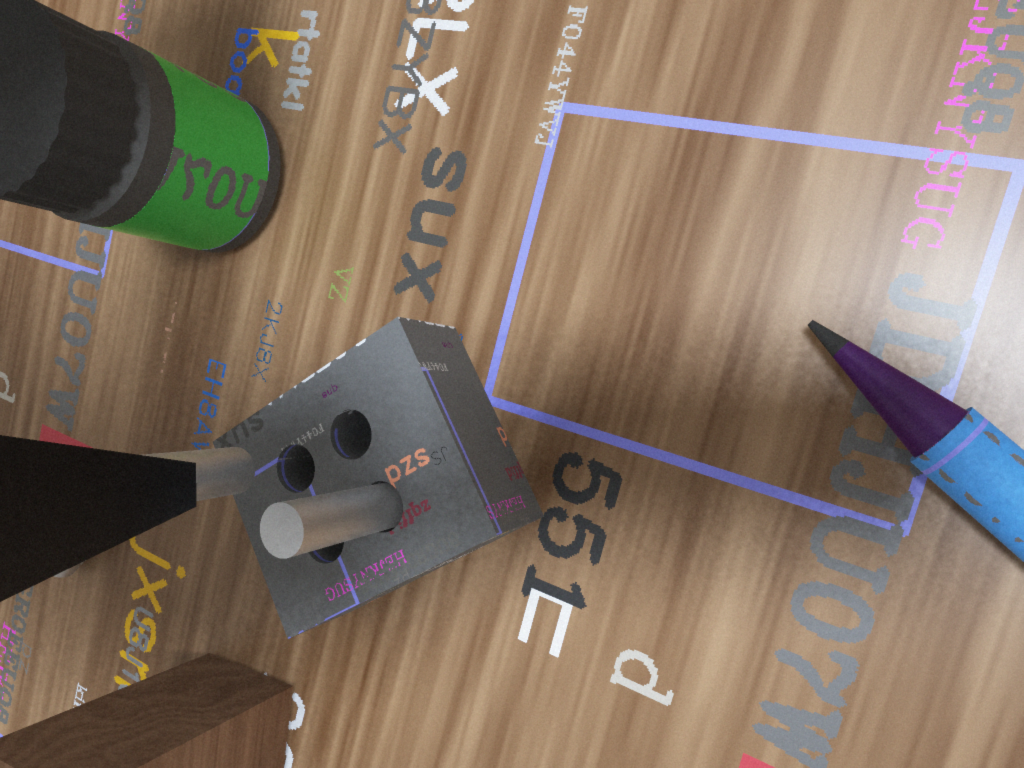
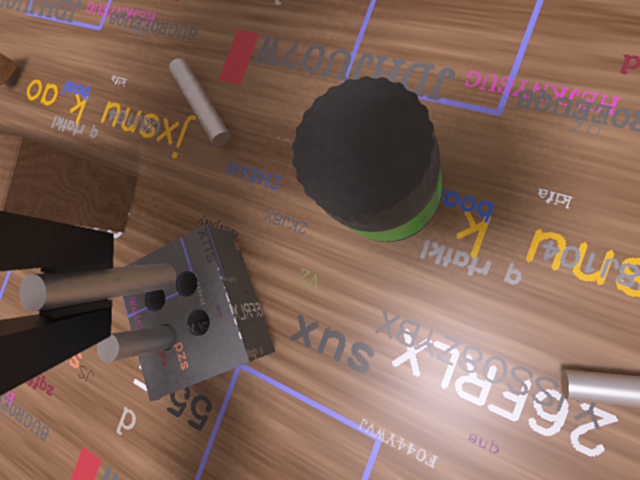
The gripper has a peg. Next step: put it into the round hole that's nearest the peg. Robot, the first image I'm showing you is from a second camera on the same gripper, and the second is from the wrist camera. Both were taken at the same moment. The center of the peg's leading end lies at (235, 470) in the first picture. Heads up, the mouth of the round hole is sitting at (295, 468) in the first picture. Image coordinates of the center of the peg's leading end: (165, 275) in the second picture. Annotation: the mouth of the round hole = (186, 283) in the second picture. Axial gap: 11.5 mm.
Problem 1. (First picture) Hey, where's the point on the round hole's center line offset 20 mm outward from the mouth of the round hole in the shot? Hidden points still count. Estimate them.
(204, 480)
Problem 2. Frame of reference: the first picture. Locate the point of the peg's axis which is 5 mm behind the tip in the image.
(213, 473)
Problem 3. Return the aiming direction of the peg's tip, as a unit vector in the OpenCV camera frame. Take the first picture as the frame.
[0.31, 0.01, 0.95]
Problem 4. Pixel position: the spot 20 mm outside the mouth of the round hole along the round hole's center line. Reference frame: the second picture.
(142, 283)
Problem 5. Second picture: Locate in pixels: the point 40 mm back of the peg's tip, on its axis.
(33, 292)
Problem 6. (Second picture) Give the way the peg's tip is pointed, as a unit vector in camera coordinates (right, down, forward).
[0.31, 0.01, 0.95]
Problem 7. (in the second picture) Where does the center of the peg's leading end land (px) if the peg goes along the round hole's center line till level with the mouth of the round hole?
(189, 276)
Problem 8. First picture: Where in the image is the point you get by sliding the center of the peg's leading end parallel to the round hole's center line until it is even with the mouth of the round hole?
(284, 464)
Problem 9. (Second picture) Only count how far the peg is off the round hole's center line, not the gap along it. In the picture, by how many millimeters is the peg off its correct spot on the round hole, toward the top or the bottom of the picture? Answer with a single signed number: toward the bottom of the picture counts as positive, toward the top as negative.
-2.4 mm
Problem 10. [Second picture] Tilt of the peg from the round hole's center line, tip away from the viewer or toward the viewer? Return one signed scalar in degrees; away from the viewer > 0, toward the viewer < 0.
0
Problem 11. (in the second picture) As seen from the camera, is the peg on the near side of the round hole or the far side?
near
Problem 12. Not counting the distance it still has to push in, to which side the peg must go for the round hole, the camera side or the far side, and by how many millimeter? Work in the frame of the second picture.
To the far side, 0.8 mm.
